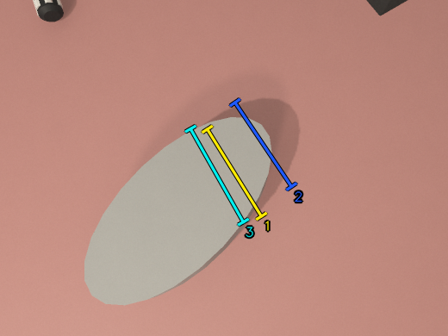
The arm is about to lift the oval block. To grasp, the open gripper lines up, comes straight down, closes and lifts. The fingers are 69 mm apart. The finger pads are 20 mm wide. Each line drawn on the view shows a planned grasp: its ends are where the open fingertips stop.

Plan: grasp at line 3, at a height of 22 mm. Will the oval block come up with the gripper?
No.
